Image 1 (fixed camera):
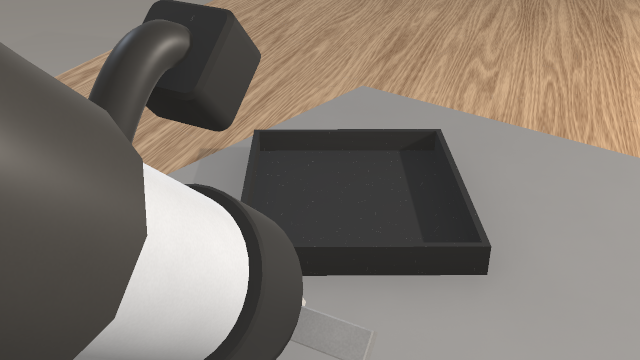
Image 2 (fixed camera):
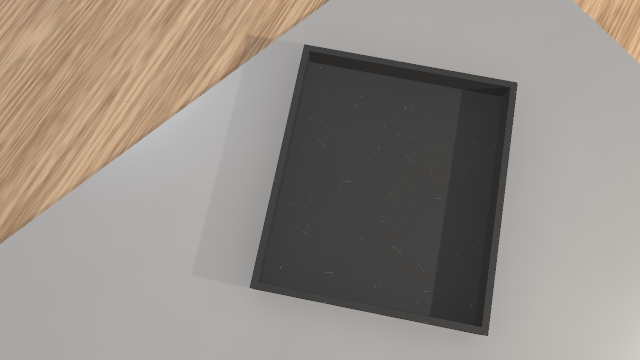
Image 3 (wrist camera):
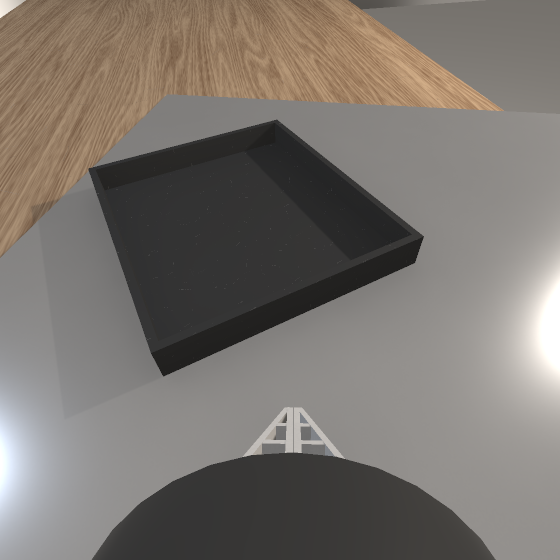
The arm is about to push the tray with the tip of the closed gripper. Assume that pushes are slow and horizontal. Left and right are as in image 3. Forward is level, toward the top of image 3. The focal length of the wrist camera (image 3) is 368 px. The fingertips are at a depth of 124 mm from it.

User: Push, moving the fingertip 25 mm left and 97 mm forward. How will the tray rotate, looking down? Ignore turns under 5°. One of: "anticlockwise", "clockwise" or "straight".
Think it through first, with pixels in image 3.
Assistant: The push goes from [293, 429] to [240, 240].
In image 3, it goes mostly up.
The center of mass is at [237, 217]. Projected to the push's height, it's at [235, 205].
The push's line passes through the center of mass.
Pushing up, through the center of mass, slides it with almost no turn.
Answer: straight
